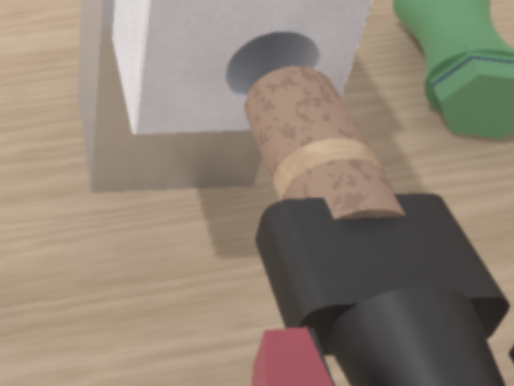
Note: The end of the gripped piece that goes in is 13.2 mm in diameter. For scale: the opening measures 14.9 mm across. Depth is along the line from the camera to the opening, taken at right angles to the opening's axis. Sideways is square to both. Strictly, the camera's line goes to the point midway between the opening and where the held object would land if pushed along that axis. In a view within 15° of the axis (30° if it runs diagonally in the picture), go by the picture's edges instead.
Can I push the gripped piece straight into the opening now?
Yes. It's lined up and straight, so slide it straight in.
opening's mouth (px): (273, 68)
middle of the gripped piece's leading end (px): (287, 97)
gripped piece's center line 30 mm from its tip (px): (381, 290)
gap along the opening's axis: 6 mm
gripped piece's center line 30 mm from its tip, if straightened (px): (381, 290)
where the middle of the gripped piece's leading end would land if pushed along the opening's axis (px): (273, 68)
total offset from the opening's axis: 0 mm
